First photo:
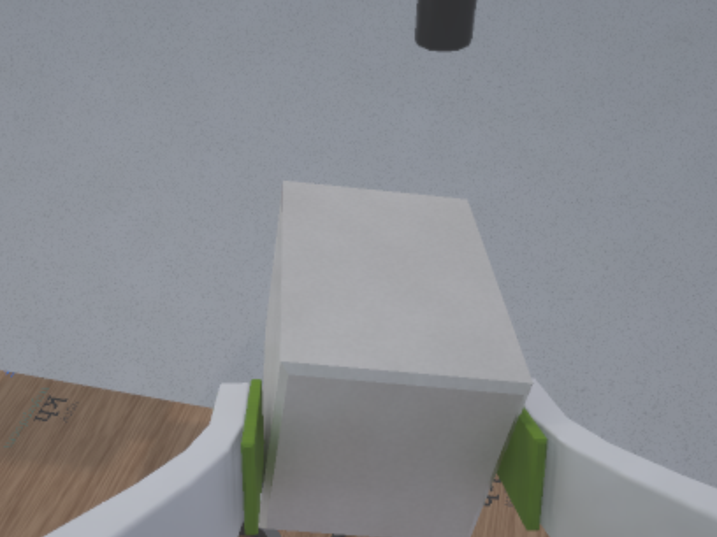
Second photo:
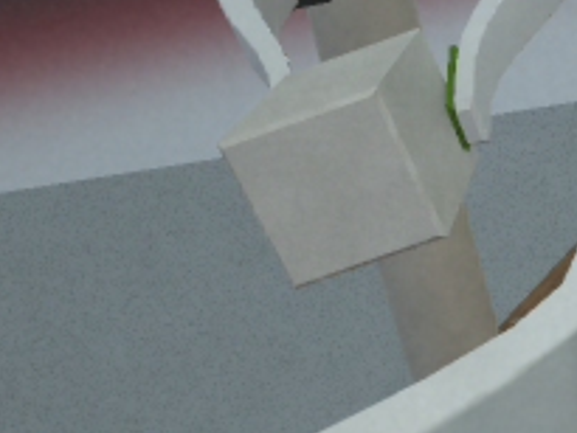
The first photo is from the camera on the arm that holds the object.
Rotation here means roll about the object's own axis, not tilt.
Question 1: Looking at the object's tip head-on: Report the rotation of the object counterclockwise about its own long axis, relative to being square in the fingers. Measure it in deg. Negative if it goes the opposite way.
8

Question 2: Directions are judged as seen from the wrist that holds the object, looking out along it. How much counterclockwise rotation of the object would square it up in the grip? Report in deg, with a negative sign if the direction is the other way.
8

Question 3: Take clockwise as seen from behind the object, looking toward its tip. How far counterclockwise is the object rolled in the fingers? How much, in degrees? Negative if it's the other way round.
-8

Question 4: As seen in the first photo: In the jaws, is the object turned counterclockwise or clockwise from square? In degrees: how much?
clockwise, 8°
